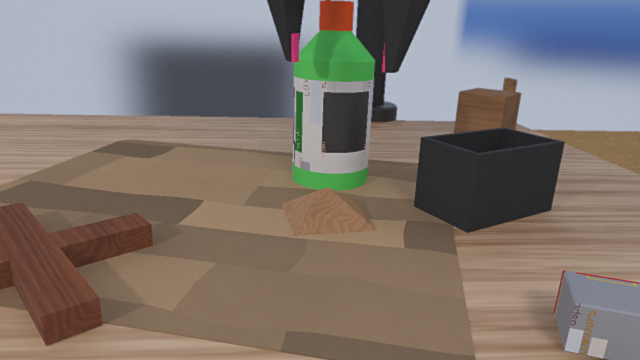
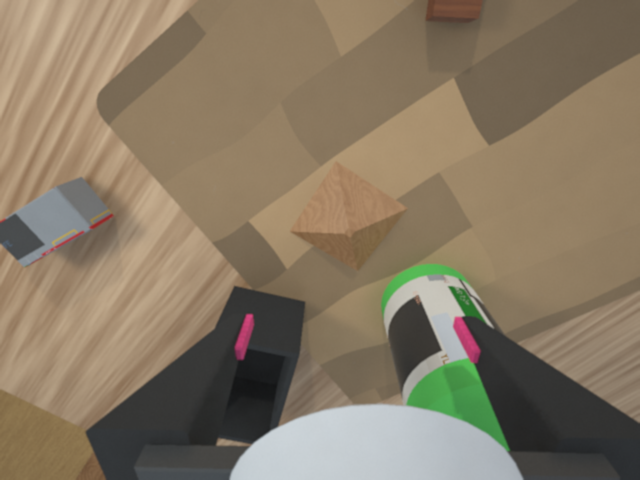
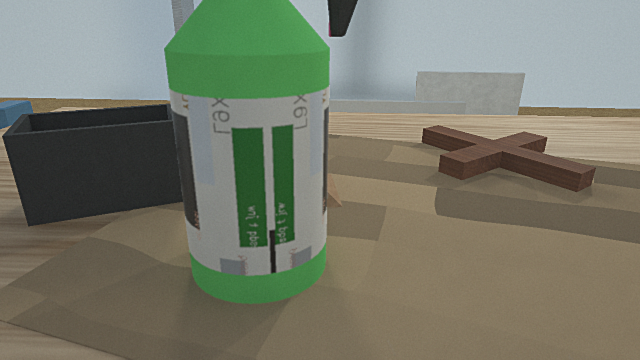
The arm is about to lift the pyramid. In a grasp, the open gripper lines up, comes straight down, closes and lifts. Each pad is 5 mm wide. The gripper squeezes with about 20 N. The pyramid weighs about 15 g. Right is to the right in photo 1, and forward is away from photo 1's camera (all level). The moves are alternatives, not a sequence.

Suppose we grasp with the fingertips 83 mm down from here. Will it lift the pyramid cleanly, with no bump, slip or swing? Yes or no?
No

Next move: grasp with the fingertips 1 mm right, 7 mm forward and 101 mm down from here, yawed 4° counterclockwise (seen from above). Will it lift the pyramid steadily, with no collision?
No

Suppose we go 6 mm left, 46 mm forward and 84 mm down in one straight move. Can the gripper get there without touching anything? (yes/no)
no
